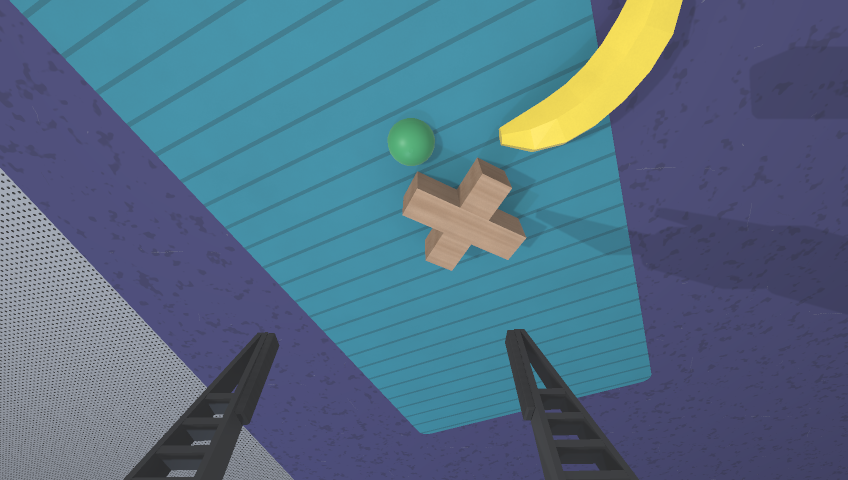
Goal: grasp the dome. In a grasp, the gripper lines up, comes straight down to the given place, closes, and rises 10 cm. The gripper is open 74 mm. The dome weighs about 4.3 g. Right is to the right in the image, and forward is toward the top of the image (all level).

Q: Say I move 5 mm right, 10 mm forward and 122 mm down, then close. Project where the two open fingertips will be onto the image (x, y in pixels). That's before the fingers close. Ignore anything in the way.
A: [348, 159] and [475, 158]

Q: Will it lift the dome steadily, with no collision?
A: No

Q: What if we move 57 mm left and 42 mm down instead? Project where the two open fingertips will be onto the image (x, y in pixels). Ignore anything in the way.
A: [172, 259] and [350, 257]

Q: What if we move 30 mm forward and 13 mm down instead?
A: [268, 238] and [510, 235]

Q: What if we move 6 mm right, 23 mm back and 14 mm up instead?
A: [298, 416] and [521, 413]

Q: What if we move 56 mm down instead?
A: [317, 238] and [481, 236]

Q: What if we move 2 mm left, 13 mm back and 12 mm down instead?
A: [290, 336] and [489, 333]

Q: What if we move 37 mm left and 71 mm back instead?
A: [231, 446] and [400, 443]

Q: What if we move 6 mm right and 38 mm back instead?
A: [315, 402] and [507, 399]

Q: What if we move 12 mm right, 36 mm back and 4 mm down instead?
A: [334, 389] and [522, 387]
